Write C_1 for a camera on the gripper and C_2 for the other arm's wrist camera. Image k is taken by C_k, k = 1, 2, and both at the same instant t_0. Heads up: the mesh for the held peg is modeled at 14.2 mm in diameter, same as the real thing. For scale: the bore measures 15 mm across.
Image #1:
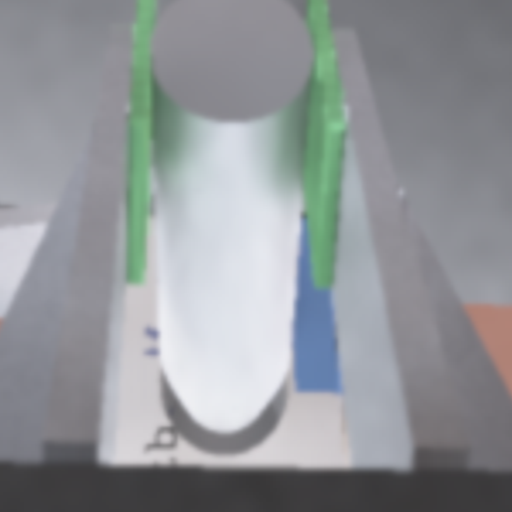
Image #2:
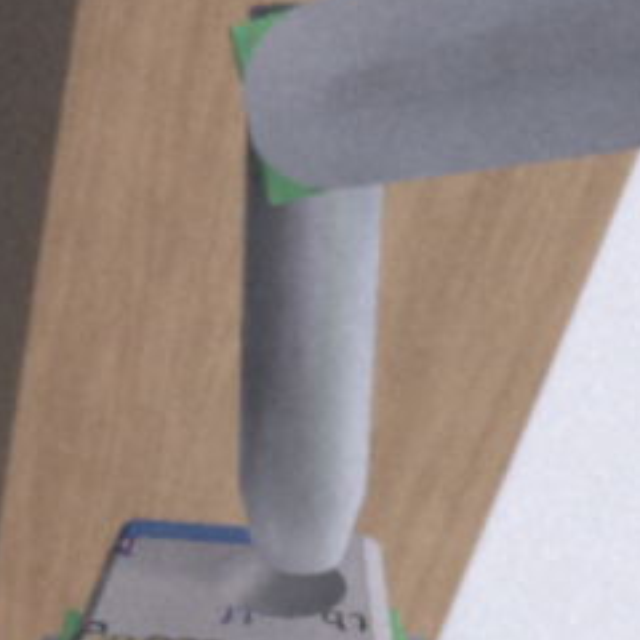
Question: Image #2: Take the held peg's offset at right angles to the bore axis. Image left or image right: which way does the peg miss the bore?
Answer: Image right
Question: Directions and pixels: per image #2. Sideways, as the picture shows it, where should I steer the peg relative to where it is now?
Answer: Further left
